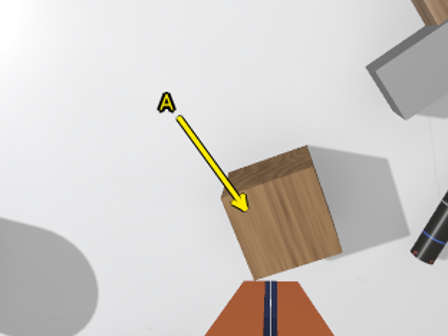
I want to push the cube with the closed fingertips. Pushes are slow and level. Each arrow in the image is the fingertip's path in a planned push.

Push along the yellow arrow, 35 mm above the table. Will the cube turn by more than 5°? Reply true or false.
true
